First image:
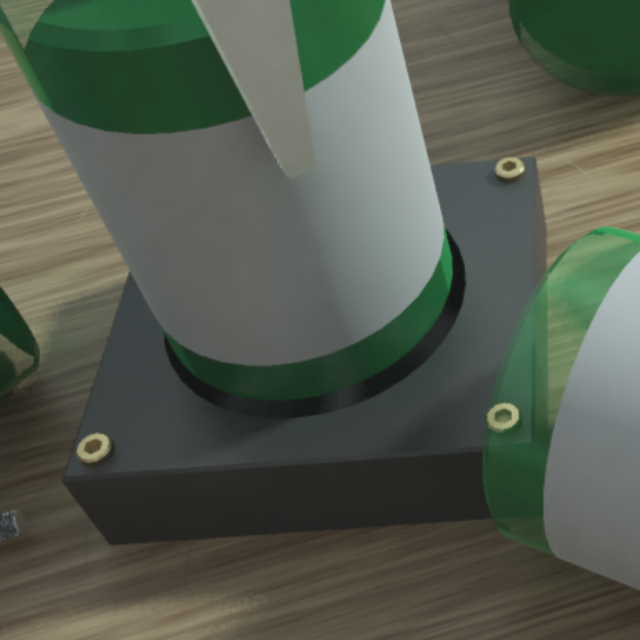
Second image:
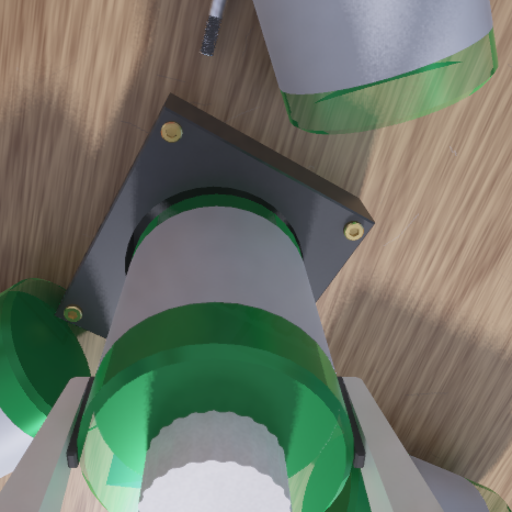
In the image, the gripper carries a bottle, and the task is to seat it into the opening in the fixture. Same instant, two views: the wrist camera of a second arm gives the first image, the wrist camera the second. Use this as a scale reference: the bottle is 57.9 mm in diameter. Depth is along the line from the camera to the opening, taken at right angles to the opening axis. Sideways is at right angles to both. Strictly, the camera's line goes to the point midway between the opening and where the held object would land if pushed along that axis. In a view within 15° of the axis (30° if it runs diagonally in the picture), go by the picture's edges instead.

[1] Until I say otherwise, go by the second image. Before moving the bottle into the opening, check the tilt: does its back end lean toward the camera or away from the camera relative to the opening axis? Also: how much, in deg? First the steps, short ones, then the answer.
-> Leading end at [217, 270]
50 mm back along its center line: [216, 365]
If it were straight, that would be at [217, 365]
The difference has a component of 0.0 px toward the camera
At about 3.12 px/mm, that's 0.0 / 3.12 = 0.0 mm
Its back end leans asin(0.0 / 50) = 0° that way
So: 0°
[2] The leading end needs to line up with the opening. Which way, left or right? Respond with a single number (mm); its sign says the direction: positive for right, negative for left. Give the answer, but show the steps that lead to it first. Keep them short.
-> Leading end at [217, 270], opening at [214, 270]
Gap along the axis ≈ 0.3 mm
Pushed straight in, it lands at [217, 270]
Its miss has a component of 3.1 px right
Scale that way ≈ 2.91 px/mm
Offset = 3.1 / 2.91 = 1.1 mm
So: -1.1
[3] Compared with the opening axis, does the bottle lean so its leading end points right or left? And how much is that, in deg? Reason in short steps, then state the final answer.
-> Leading end at [217, 270]
50 mm back along its center line: [216, 365]
If it were straight, that would be at [217, 365]
The difference has a component of 1.4 px left
At about 3.86 px/mm, that's 1.4 / 3.86 = 0.4 mm
Its back end leans asin(0.4 / 50) = 0° that way
So: 0°
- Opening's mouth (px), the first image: [315, 296]
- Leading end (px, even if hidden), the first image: [312, 292]
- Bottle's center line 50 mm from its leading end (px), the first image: [236, 92]
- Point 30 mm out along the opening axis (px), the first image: [272, 184]
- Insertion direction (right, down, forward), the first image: [0.09, 0.65, 0.75]
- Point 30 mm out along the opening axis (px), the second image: [213, 320]
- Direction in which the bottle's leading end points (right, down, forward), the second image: [0.01, -0.40, 0.92]
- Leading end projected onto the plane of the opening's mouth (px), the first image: [312, 293]
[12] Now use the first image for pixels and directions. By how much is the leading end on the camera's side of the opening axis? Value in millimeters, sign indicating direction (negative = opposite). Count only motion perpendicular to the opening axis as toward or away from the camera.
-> -1.1
